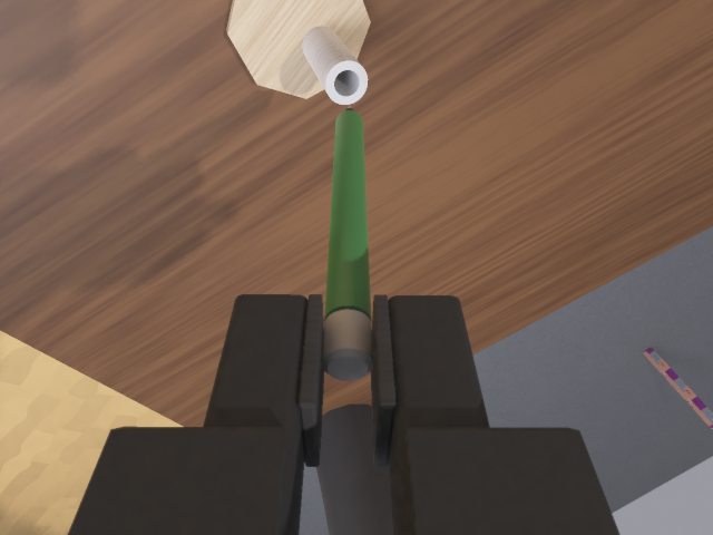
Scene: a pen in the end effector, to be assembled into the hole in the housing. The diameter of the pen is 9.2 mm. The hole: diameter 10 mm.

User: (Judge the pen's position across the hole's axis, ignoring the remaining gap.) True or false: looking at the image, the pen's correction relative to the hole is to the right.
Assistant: True
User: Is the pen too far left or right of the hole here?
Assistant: left
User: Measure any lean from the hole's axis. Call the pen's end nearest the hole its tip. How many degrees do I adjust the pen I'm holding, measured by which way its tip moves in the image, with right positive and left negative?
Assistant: -15°
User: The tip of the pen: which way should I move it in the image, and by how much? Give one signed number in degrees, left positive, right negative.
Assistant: 15°
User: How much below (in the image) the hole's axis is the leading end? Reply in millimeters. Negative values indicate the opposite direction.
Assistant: 1
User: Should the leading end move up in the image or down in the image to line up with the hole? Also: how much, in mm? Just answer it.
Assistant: Up, 1 mm
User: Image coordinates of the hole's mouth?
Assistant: [346, 83]
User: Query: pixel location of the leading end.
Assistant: [349, 107]
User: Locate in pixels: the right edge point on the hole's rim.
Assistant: [359, 82]
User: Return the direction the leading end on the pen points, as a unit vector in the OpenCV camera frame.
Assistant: [-0.01, -0.66, 0.75]
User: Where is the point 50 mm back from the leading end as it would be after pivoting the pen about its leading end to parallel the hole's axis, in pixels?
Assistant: [395, 179]
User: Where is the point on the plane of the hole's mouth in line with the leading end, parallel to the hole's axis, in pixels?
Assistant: [337, 88]
